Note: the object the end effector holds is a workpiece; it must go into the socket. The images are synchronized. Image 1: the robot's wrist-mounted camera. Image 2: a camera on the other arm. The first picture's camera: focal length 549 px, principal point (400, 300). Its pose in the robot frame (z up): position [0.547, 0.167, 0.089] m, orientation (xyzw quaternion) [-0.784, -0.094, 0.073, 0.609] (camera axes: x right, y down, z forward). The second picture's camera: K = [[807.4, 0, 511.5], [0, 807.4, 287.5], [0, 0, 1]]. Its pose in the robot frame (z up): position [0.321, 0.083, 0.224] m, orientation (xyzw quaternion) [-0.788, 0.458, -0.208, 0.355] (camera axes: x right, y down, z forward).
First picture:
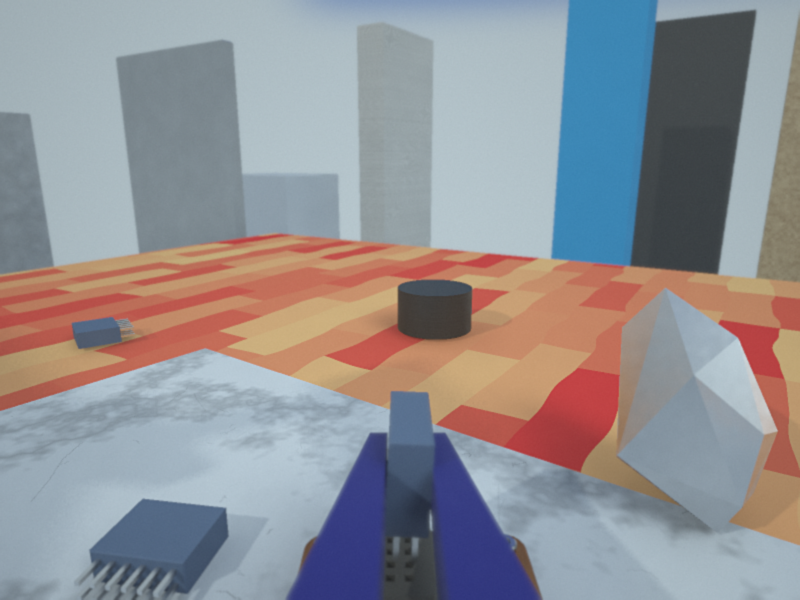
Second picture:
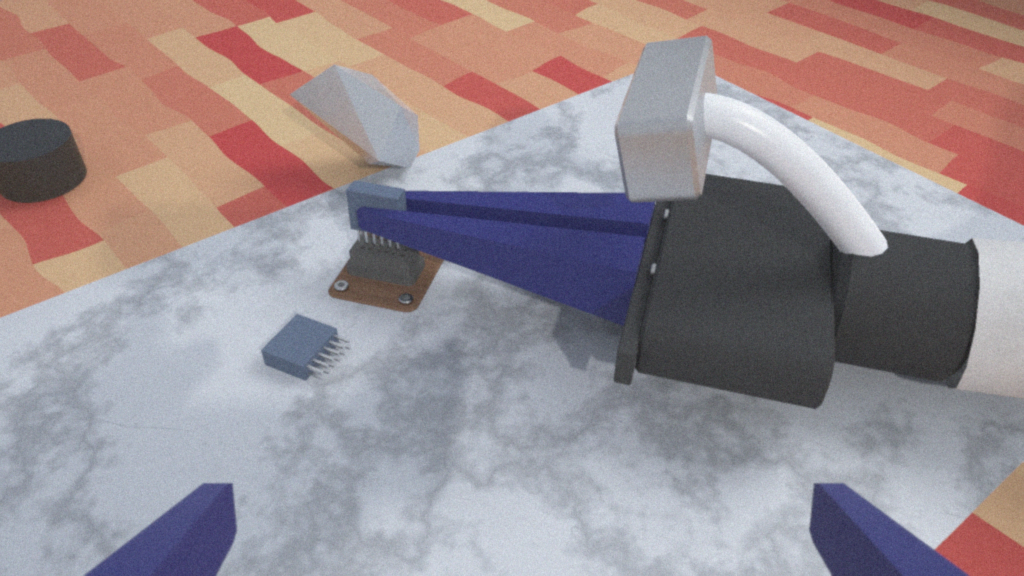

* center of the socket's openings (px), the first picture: (400, 545)
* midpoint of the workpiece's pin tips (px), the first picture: (404, 530)
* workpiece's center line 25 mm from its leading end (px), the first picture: (410, 418)
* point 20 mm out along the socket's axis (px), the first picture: (400, 456)
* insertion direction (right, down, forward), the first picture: [0.00, 0.97, 0.25]
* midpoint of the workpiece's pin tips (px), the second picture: (380, 241)
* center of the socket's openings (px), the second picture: (383, 248)
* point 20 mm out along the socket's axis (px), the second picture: (378, 209)
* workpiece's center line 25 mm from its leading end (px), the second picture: (375, 190)
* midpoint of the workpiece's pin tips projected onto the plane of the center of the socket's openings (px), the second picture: (381, 246)
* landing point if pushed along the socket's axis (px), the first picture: (404, 540)
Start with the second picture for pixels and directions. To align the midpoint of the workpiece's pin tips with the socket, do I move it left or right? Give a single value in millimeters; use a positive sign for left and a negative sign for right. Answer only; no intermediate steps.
-0.9
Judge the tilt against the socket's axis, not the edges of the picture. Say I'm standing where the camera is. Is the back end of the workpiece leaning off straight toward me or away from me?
Away
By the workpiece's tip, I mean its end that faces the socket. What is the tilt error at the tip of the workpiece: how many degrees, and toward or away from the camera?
2° toward the camera
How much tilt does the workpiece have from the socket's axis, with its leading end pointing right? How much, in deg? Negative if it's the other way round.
-1
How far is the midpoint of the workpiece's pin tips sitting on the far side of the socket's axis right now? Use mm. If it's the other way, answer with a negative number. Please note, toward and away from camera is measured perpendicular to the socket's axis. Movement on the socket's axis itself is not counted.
+1.4
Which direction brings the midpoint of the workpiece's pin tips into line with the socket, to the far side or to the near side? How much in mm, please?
near side, 1.4 mm
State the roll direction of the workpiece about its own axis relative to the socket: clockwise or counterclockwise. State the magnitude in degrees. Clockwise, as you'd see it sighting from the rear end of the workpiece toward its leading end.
0°
